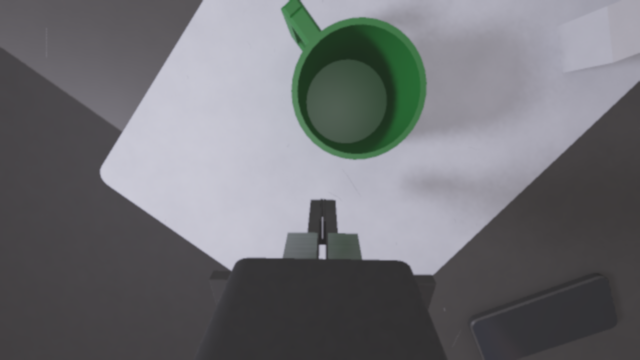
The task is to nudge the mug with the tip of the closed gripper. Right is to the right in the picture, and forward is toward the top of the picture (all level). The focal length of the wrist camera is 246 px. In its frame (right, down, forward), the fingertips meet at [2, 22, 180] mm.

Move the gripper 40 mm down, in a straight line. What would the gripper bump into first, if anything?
Nothing

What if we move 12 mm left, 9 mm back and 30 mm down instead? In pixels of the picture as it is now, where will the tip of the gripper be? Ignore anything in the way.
[308, 208]

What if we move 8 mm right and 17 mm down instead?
[333, 202]

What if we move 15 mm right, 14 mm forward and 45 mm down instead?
[339, 178]

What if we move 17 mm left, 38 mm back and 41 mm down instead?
[305, 233]
